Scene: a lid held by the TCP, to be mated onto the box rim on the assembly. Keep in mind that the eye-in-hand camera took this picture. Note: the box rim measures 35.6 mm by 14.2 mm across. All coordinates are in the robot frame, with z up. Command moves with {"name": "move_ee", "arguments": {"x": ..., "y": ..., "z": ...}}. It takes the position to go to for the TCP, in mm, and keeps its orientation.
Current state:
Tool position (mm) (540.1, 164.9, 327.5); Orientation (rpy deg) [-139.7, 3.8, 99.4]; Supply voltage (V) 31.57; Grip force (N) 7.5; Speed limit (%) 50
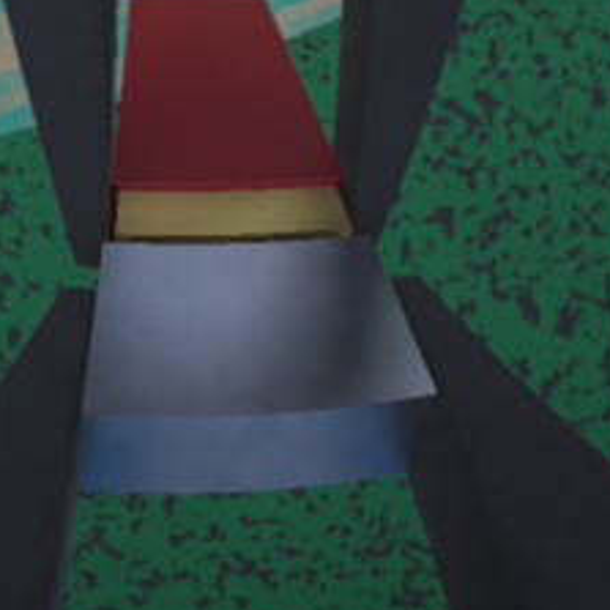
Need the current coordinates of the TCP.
(540.1, 164.9, 327.5)
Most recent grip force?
7.5 N
